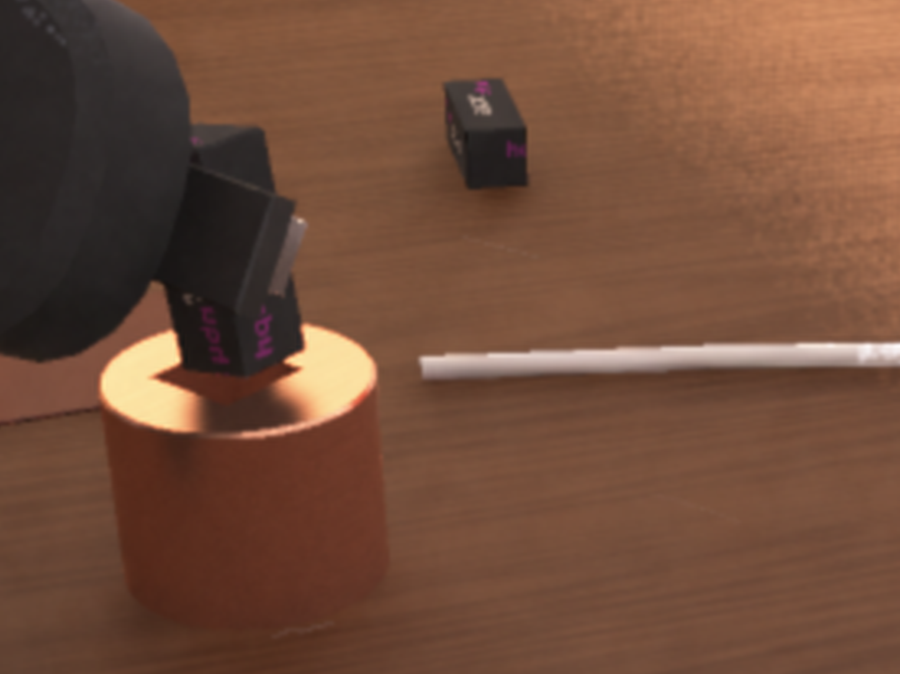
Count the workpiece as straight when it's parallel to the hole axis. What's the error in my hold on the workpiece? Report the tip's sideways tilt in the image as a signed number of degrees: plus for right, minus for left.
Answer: 6°

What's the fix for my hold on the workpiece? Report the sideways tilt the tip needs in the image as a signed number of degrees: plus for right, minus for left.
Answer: -6°

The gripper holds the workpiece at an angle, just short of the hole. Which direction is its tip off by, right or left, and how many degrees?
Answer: Right, 6 degrees

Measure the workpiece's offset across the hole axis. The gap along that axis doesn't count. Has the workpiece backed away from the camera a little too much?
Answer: No

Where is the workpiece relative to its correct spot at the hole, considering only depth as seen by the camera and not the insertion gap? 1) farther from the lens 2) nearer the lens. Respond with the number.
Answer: 2

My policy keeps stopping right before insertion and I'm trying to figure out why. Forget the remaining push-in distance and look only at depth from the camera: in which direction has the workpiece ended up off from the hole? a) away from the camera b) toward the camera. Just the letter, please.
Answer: b

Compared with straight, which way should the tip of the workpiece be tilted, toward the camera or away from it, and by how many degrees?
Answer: Away from the camera, 8°

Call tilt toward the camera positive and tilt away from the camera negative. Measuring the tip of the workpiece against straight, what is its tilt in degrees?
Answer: +8°

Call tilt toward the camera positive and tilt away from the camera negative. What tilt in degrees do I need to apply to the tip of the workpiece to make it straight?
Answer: -8°

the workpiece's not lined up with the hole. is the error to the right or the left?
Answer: to the right

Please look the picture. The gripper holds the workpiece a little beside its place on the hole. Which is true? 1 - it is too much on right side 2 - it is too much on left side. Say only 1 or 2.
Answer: 1
